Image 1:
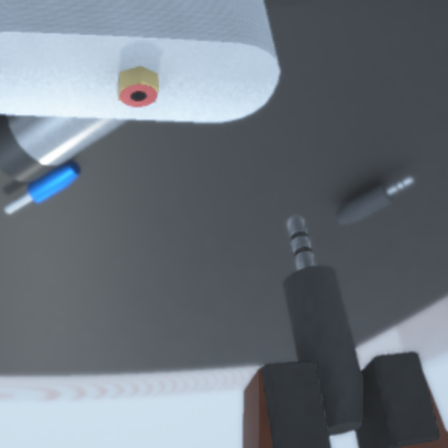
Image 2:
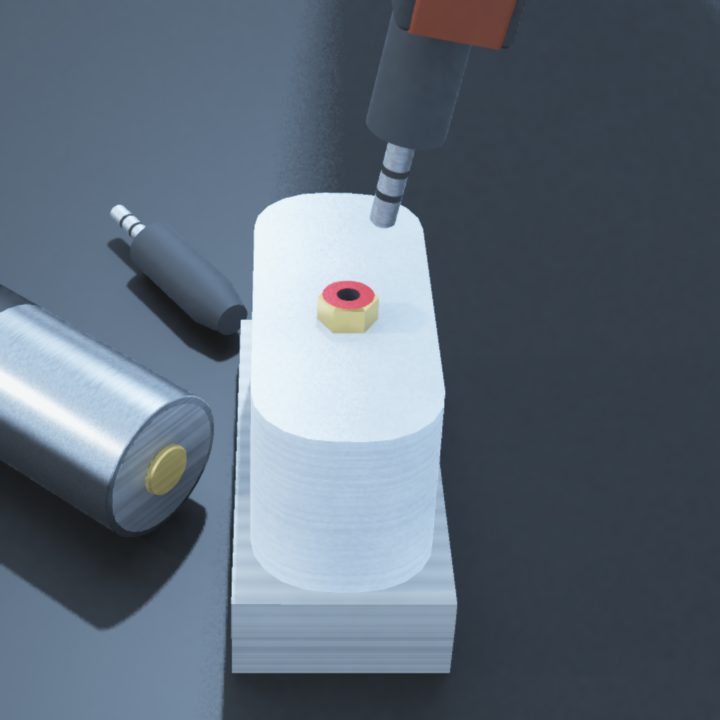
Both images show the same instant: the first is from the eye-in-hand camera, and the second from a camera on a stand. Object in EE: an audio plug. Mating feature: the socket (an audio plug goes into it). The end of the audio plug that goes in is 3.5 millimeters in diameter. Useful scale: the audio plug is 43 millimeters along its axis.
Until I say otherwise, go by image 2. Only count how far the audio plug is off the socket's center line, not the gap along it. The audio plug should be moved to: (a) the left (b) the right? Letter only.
a

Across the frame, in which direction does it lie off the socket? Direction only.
right

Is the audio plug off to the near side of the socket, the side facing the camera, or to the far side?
near

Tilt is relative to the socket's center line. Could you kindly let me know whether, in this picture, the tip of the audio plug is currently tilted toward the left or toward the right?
The tip is tilted toward the left.

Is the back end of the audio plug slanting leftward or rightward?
It slants rightward.
